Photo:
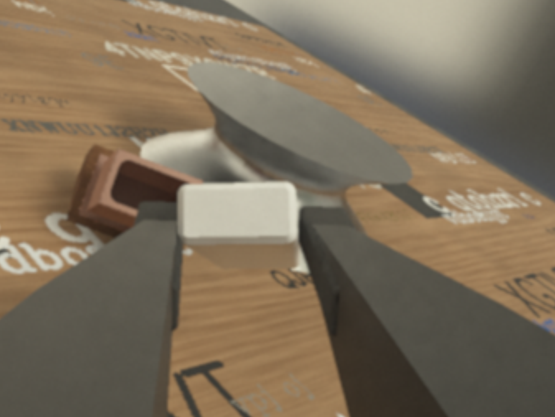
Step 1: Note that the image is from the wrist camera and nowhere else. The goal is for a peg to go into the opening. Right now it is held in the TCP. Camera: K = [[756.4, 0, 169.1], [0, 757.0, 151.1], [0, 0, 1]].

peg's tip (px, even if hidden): x=258, y=247
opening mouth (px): x=152, y=191
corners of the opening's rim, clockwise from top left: x=122, y=156, x=195, y=184, x=181, y=226, x=107, y=199
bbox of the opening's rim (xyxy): [107, 156, 195, 226]
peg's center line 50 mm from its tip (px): x=241, y=221
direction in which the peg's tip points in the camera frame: [0.18, 0.22, 0.96]

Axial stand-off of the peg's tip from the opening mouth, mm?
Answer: Hard to tell when looking along the axis: probably 14 to 37 mm. A look from the side would help.
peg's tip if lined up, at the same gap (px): x=177, y=179
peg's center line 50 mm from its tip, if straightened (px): x=347, y=240
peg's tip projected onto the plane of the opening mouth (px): x=221, y=250

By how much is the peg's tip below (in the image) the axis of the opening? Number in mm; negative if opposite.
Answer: 17

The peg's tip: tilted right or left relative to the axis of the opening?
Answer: right

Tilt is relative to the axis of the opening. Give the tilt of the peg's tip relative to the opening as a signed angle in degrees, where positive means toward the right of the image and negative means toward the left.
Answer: +23°

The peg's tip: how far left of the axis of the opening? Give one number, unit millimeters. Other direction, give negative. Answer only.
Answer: -21

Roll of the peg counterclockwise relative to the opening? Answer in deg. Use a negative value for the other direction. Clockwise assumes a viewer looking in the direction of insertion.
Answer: 18

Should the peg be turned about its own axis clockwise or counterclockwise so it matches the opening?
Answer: clockwise

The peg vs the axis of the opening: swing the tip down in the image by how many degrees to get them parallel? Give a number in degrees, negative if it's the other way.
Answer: -4

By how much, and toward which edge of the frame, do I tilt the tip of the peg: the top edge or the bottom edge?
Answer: 4° toward the top edge
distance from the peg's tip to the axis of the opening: 27 mm
